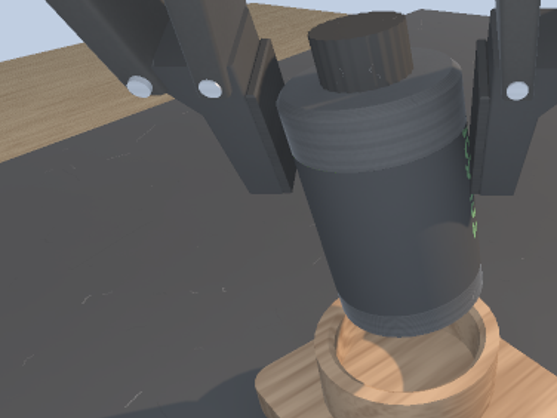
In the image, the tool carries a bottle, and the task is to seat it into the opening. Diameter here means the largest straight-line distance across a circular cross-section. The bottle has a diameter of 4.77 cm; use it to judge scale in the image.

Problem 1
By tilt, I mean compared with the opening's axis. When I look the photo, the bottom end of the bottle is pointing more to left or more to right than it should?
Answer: right

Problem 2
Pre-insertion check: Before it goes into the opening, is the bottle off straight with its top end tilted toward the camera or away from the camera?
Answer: Its top end is tilted 2° toward the camera.

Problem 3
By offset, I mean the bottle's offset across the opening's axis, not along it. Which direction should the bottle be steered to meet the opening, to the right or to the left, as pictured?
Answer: It should be steered to the left.

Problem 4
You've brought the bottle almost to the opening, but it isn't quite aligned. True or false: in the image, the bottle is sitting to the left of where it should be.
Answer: False

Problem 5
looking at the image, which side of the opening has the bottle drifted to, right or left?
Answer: right
